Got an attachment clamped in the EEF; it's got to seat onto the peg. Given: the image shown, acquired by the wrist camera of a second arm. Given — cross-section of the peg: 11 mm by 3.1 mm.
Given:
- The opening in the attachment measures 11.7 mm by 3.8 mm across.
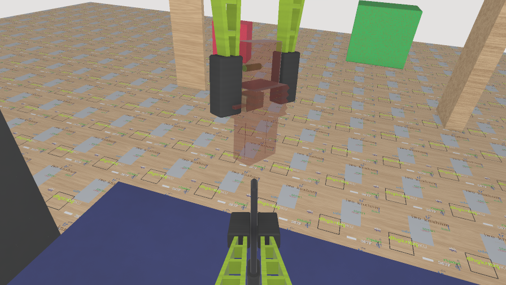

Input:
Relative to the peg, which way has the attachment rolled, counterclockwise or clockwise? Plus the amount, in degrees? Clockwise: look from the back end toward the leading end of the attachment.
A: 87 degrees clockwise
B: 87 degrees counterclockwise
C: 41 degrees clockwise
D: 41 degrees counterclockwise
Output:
C
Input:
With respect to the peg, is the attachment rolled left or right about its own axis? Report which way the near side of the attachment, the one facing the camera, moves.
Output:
Left
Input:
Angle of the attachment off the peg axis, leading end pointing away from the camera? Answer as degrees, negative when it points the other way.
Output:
3
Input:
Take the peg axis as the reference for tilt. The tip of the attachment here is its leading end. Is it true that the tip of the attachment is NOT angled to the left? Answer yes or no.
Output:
no
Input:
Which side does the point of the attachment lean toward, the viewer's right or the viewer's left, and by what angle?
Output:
The viewer's left, 2°
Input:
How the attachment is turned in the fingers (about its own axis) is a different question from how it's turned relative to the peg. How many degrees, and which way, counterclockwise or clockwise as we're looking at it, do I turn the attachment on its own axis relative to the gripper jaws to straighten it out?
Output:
7 degrees clockwise
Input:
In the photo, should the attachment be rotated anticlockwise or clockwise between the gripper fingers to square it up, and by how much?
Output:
It should be rotated 7° clockwise between the fingers.
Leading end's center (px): (254, 156)
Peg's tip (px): (254, 183)
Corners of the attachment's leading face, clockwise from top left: (232, 158), (259, 146), (275, 153), (249, 166)
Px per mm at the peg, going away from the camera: 1.1
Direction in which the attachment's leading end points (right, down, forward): [-0.05, 0.91, 0.40]
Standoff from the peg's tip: 13.4 mm
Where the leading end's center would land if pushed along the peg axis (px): (254, 183)
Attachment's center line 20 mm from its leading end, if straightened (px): (255, 111)
